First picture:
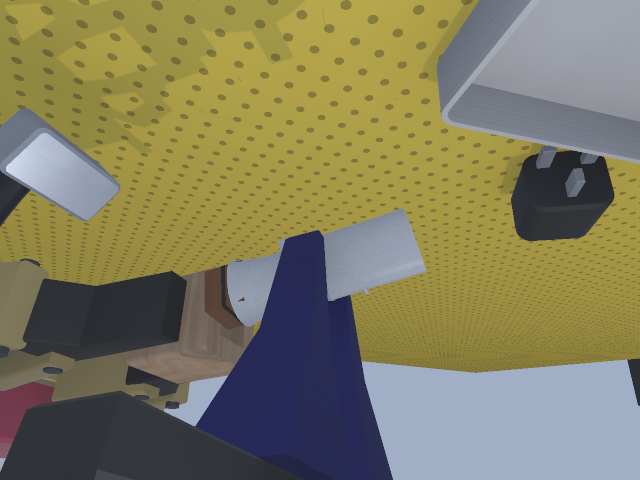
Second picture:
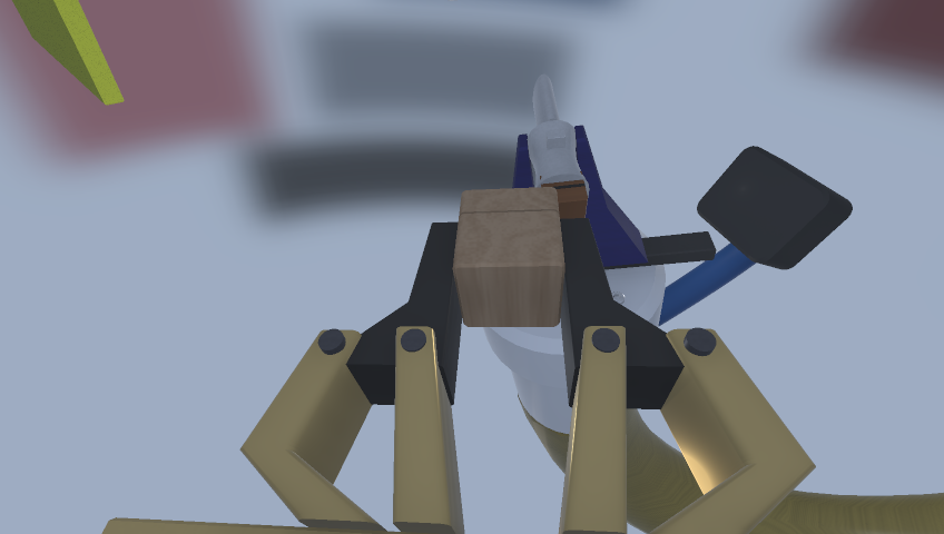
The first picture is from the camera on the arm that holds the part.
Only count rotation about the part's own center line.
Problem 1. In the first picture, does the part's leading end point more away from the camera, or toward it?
away
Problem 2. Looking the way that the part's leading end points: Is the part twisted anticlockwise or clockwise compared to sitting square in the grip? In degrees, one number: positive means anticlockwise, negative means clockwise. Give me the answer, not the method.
5
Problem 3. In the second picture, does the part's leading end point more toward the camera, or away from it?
toward
